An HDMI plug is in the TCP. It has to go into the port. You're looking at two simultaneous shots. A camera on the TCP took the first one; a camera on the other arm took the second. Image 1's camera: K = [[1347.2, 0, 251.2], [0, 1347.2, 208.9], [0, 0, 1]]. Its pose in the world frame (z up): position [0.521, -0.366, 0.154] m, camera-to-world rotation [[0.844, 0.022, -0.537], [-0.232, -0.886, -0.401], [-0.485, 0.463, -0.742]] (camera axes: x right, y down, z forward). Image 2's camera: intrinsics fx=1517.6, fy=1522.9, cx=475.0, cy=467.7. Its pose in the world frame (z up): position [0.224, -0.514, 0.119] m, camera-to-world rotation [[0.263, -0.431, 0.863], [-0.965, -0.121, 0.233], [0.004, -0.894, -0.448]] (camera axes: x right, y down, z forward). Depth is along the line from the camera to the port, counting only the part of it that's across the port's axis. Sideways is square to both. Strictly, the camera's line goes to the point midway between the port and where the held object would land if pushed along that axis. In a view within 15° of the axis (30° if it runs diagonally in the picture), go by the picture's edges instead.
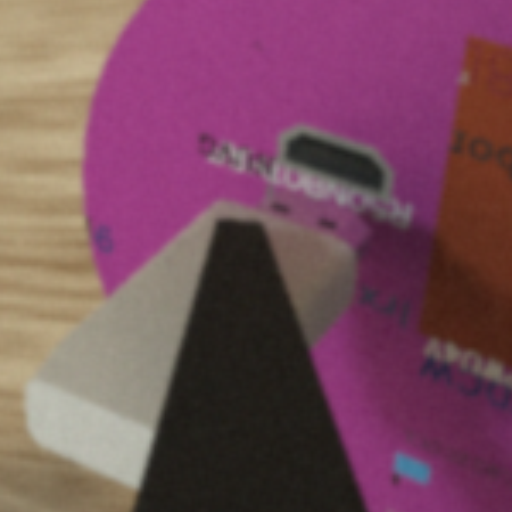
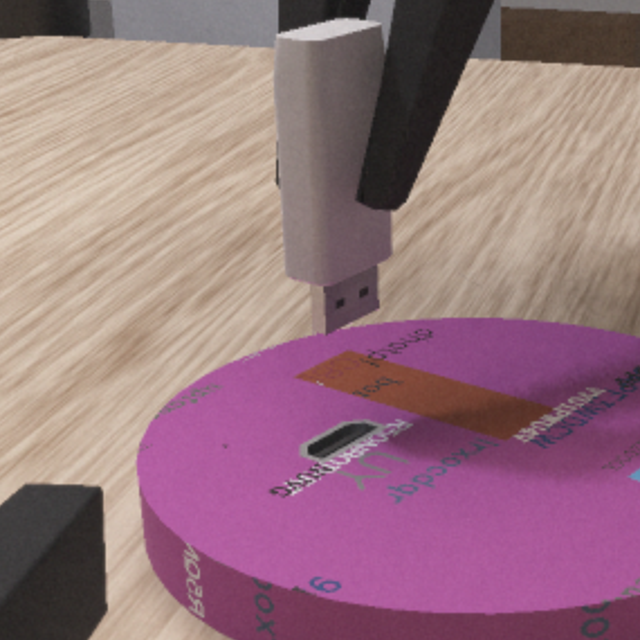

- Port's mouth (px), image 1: (334, 160)
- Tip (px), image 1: (319, 215)
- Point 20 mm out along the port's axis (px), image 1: (262, 231)
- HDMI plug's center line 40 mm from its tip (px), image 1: (134, 404)
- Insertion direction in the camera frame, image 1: [0.48, -0.46, 0.74]
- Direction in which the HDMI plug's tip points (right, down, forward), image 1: [0.49, -0.46, 0.74]
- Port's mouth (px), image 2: (339, 439)
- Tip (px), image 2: (342, 319)
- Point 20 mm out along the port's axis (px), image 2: (334, 324)
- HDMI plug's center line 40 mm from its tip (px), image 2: (331, 70)
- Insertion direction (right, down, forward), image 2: [0.00, 0.89, 0.45]
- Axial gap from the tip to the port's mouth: 17.9 mm
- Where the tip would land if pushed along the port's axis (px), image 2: (346, 420)
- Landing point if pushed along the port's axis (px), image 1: (380, 150)
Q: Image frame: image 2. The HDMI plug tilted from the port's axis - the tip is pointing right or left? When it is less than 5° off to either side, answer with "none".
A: none
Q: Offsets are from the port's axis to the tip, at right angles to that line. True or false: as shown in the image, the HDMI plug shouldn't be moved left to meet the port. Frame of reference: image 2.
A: False
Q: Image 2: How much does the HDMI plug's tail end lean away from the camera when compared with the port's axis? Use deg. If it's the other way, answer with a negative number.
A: 0
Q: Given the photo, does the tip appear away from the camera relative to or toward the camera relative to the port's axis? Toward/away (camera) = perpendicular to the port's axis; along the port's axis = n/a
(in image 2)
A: Away
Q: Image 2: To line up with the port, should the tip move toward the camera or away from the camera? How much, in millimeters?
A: Toward, 7.2 mm
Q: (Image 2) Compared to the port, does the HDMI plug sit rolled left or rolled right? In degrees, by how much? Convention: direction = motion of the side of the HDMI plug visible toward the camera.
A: Right, 1°
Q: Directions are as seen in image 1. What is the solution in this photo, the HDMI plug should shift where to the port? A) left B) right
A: A
